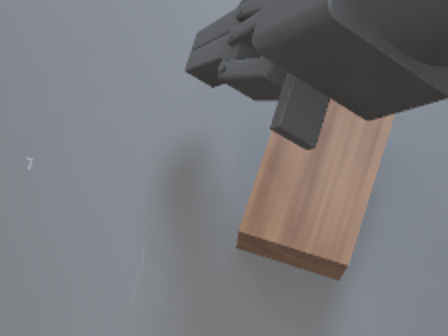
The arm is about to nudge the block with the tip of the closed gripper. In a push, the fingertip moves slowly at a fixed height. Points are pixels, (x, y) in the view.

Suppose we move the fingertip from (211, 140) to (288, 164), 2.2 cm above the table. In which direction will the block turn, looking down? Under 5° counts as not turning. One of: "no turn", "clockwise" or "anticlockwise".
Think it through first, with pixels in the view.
In the view, it goes mostly right.
The center of mass is at (314, 180). Projected to the push's height, it's at (317, 173).
The push's line passes through the center of mass.
Pushing right, through the center of mass, slides it with almost no turn.
Answer: no turn
